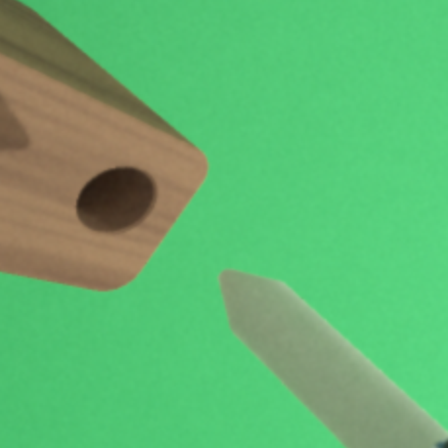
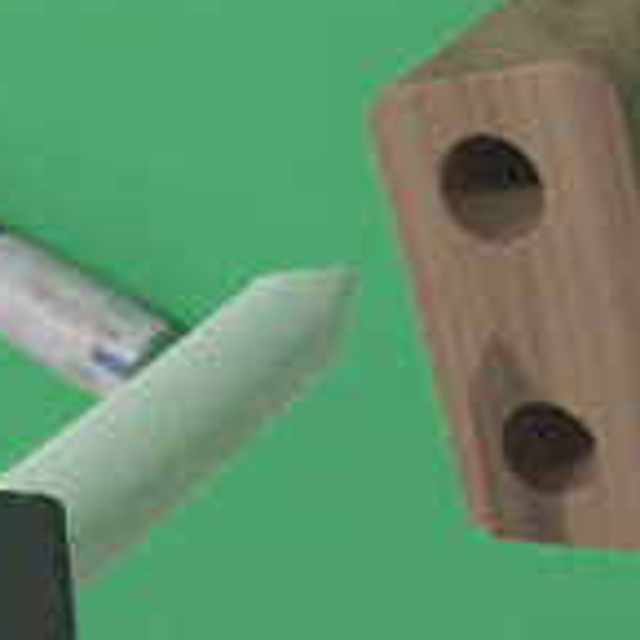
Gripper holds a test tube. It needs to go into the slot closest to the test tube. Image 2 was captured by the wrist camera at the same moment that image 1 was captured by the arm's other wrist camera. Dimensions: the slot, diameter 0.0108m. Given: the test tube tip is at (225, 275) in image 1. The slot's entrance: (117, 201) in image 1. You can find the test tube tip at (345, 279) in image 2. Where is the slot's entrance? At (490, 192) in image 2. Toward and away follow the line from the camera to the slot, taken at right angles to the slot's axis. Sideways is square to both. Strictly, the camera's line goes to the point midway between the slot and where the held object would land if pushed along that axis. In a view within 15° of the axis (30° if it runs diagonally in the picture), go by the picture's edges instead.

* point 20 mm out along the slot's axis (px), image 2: (387, 292)

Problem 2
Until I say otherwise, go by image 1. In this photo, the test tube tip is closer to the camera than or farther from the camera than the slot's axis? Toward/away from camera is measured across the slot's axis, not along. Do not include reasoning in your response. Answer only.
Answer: farther

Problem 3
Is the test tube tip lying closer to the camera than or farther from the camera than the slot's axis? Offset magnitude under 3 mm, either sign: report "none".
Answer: none
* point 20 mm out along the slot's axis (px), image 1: (194, 277)
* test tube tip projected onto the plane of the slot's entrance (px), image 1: (139, 193)
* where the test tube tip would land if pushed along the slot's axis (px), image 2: (463, 171)
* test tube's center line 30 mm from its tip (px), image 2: (105, 482)

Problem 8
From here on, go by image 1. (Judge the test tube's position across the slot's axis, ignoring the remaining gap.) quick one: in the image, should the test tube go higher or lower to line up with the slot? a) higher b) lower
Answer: b

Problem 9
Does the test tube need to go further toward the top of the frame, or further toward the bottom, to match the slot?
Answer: Further toward the bottom
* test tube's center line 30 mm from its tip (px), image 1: (375, 419)
